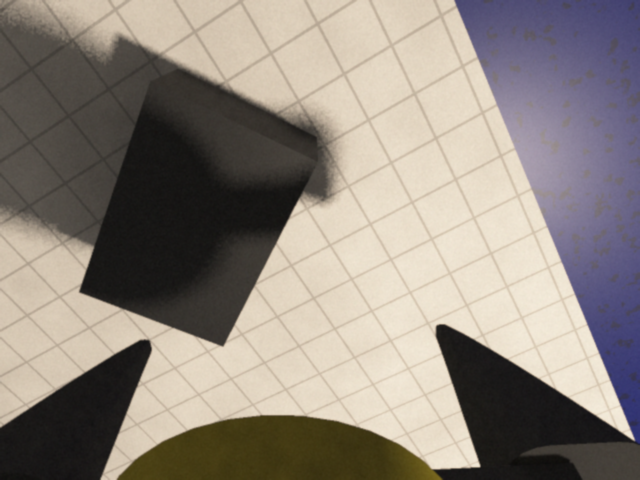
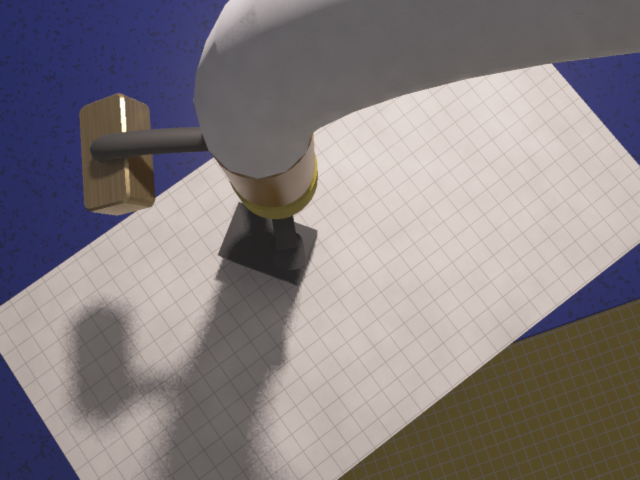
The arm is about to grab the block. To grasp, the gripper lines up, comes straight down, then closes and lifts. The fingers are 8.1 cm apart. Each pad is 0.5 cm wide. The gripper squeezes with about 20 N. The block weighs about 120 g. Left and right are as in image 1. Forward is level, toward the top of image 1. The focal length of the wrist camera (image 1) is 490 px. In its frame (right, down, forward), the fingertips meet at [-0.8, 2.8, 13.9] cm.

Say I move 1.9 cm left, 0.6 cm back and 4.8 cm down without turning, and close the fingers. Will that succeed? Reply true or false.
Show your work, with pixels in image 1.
Open fingertips: [140, 280] and [354, 268]
Their height above the table: 1.5 cm
Way in: a finger hits the block at [120, 299].
Answer: false
